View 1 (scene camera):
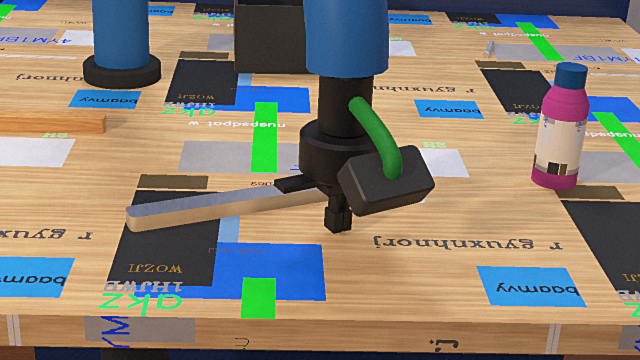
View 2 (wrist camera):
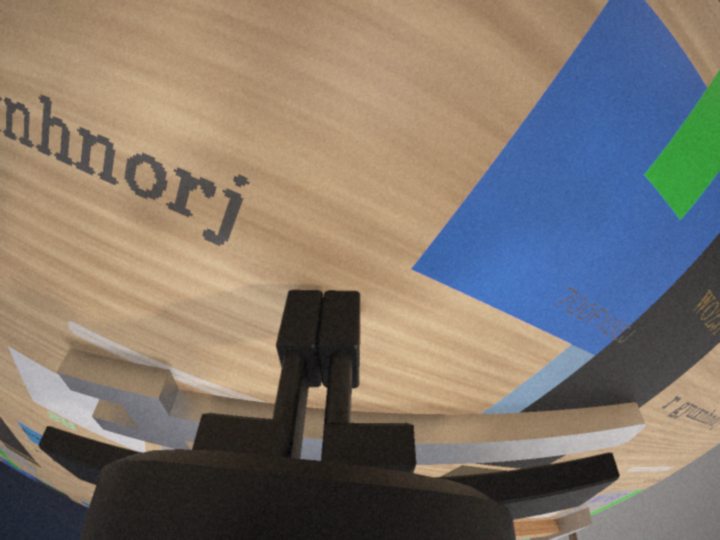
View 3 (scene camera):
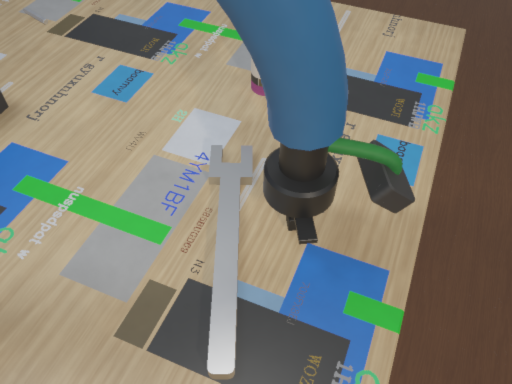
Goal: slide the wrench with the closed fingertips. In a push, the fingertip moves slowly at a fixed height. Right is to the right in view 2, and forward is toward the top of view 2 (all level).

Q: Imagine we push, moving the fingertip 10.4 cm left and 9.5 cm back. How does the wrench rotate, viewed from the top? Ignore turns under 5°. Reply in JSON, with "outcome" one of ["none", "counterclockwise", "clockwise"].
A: {"outcome": "counterclockwise"}

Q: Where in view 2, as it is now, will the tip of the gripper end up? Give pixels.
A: (140, 433)
